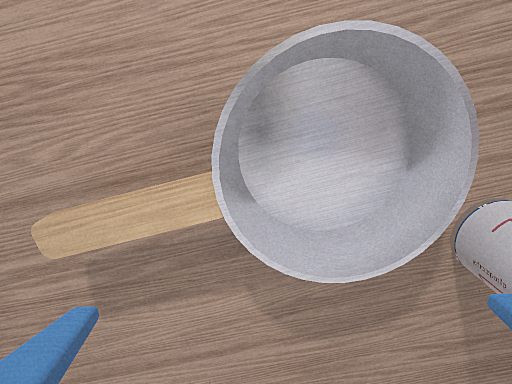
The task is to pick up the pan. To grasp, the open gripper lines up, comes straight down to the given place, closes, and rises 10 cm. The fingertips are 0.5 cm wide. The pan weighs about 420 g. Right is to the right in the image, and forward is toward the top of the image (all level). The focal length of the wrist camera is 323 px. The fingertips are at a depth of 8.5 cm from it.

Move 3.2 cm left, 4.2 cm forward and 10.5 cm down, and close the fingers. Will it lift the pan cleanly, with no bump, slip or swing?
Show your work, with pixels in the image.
Open fingertips: [113, 114] and [307, 109]
Their height above the table: 2.0 cm
Way in: clear.
The fingers overlap it by 2.7 cm from their tips.
Width at the pads: 0.8 cm
Once gripped, the pads press on it about 15° from head-on.
Weight: about 420 g
Center of mass: [317, 159], 5.4 cm horizontally from the middle of where it's gripped
That's more twist than the pads can resist.
Answer: No

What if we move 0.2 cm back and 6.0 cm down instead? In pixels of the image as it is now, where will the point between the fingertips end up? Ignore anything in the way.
[276, 223]

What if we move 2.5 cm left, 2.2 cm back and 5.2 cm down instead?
[218, 272]

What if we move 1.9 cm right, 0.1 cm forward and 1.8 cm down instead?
[346, 266]

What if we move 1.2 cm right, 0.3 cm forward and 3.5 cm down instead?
[316, 236]

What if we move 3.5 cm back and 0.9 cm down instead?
[286, 378]

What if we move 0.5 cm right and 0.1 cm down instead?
[312, 302]

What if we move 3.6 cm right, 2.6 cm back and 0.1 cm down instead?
[413, 376]
